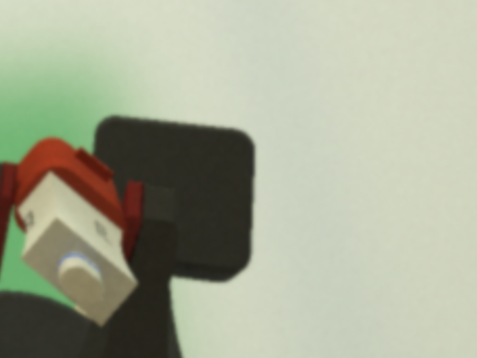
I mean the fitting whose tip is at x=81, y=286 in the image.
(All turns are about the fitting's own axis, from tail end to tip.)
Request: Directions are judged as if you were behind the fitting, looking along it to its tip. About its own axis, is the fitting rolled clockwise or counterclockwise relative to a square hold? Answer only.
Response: counterclockwise
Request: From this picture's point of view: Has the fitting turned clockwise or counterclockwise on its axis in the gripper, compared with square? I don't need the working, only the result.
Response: clockwise
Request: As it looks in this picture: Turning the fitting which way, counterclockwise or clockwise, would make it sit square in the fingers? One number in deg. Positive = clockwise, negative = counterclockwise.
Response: -32
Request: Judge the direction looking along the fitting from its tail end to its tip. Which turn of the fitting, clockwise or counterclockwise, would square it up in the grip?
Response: clockwise
